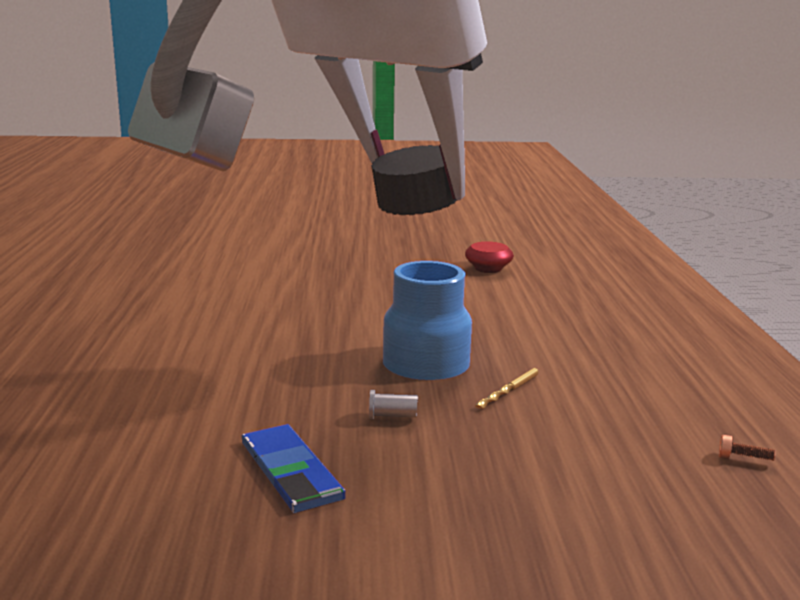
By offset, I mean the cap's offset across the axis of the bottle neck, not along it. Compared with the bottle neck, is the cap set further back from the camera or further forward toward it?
Further forward
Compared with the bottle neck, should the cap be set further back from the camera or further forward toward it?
Further back
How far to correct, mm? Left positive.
-7 mm
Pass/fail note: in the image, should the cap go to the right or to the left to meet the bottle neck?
To the right
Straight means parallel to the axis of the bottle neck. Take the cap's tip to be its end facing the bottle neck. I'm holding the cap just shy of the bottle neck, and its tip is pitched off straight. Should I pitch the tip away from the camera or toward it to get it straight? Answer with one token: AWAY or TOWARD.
TOWARD
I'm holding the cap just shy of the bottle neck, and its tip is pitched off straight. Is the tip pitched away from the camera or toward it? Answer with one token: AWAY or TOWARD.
AWAY
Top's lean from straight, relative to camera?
7° toward the camera.
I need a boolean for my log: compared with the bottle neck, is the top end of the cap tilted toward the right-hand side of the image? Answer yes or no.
no
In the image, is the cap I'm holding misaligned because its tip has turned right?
Yes
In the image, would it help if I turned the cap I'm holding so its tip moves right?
No
